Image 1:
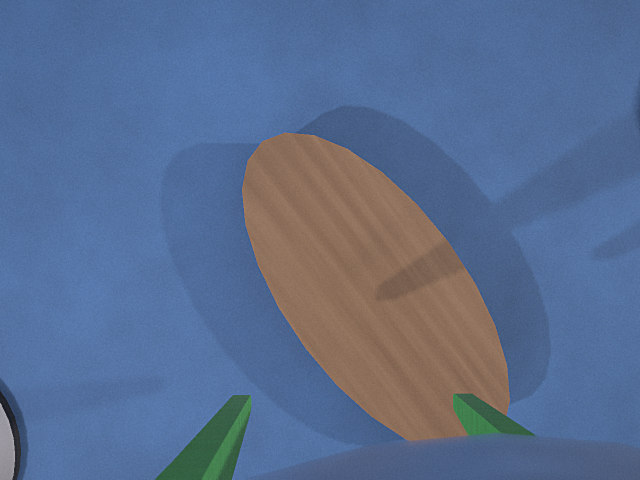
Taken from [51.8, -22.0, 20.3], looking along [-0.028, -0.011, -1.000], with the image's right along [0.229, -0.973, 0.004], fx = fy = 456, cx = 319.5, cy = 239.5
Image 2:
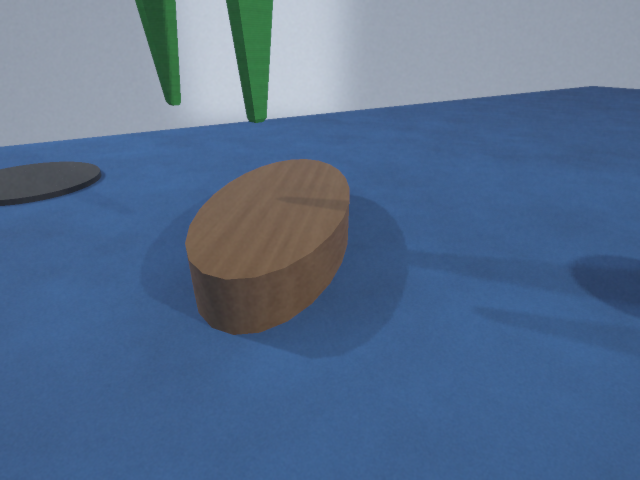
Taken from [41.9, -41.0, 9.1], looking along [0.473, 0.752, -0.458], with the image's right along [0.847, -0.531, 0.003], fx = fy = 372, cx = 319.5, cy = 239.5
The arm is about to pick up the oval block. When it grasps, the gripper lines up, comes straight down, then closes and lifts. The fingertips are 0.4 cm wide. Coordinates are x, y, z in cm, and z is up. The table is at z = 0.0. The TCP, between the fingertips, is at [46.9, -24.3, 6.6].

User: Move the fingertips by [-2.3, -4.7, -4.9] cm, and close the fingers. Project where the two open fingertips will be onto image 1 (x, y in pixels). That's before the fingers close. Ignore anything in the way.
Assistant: [367, 434] and [514, 433]

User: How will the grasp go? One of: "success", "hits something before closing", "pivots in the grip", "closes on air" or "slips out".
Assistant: slips out

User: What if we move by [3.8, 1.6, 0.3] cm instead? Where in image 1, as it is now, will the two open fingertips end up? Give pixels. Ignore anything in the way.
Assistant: [226, 268] and [434, 266]

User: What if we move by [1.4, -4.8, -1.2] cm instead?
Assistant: [407, 380] and [592, 379]

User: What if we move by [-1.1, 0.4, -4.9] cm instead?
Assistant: [253, 380] and [401, 379]
